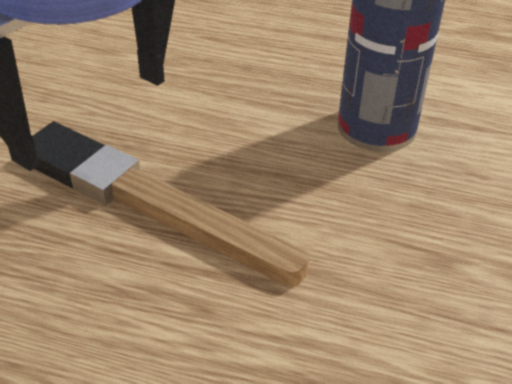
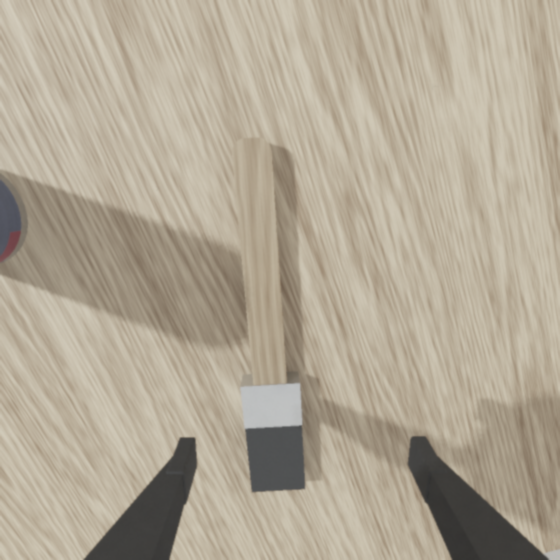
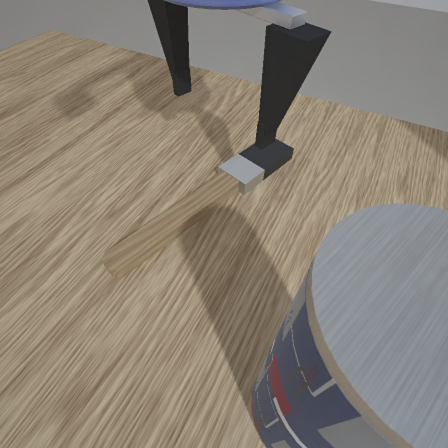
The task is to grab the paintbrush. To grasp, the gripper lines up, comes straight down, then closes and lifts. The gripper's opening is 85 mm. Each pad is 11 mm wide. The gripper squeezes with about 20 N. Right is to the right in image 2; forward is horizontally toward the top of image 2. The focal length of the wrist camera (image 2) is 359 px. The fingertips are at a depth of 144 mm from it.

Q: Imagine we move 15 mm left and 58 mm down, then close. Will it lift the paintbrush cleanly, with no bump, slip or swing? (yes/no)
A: yes

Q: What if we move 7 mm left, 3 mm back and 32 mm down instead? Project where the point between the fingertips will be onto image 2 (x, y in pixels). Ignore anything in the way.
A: [284, 409]

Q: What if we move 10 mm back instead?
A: [302, 471]
